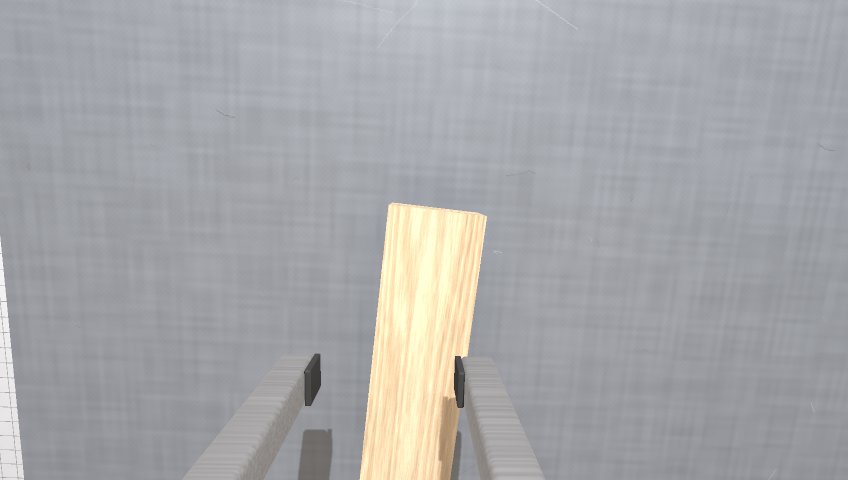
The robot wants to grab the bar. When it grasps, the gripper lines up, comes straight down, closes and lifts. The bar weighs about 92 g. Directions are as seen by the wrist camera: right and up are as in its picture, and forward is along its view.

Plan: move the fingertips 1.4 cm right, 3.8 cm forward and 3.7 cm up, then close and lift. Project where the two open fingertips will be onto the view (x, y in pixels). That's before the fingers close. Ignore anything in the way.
(371, 267) and (476, 269)

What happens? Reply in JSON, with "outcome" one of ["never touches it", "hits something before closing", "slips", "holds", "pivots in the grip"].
{"outcome": "holds"}

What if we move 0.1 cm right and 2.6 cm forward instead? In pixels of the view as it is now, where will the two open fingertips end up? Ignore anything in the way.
(338, 350) and (451, 351)
